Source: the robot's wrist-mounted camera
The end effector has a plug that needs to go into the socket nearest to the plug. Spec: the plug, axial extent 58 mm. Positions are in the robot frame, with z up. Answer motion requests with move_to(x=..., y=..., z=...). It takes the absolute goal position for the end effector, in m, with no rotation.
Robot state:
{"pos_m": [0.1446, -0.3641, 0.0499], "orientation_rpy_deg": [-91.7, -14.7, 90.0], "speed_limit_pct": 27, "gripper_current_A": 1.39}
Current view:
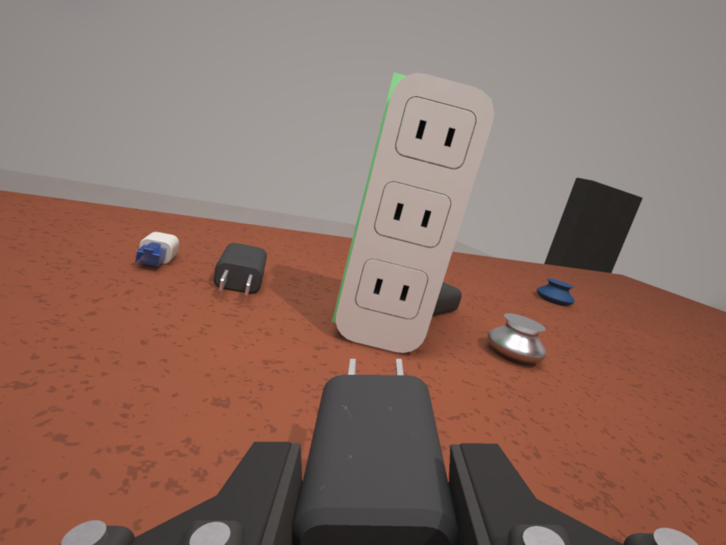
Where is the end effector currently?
[0.1446, -0.3641, 0.0499]
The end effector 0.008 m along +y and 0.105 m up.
move_to(x=0.1446, y=-0.3561, z=0.1549)
